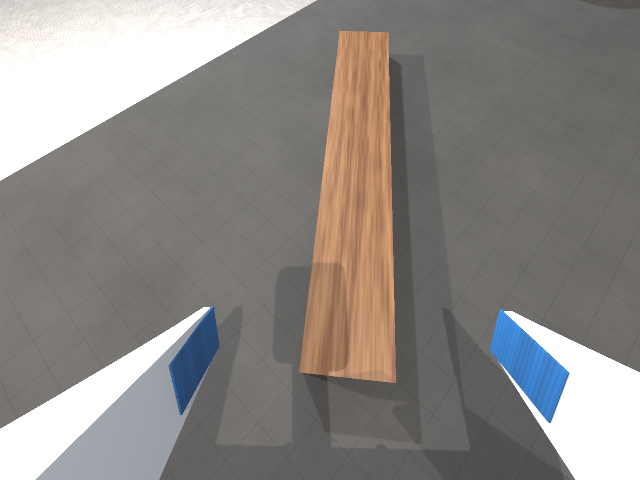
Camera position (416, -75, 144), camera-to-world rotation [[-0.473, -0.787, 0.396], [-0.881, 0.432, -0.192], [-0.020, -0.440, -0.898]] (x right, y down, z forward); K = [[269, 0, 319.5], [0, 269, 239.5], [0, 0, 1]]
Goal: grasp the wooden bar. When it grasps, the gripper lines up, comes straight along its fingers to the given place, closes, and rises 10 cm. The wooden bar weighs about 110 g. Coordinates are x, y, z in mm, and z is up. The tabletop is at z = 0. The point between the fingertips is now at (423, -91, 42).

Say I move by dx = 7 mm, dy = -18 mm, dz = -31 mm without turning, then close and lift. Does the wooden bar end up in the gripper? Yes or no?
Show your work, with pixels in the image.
Open fingertips: (269, 306) and (475, 308)
Their height above the table: 11 mm
Way in: clear.
The fingers overlap it by 16 mm from their tips.
Width at the pads: 40 mm
Once gripped, the pads press on it head-on.
Weight: about 110 g
Center of mass: (356, 156)
The pads can hold that.
Answer: Yes

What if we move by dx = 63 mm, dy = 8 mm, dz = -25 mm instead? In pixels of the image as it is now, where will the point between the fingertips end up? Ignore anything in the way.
(274, 233)

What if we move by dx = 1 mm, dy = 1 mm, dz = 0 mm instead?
(350, 328)

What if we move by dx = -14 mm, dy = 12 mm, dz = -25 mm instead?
(341, 383)

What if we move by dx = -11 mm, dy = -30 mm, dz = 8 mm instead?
(449, 310)

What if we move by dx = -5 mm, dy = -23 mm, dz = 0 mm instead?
(414, 308)

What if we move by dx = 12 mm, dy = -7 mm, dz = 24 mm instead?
(360, 269)

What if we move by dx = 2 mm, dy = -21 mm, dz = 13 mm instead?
(409, 284)

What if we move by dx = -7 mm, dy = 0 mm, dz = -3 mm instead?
(363, 347)
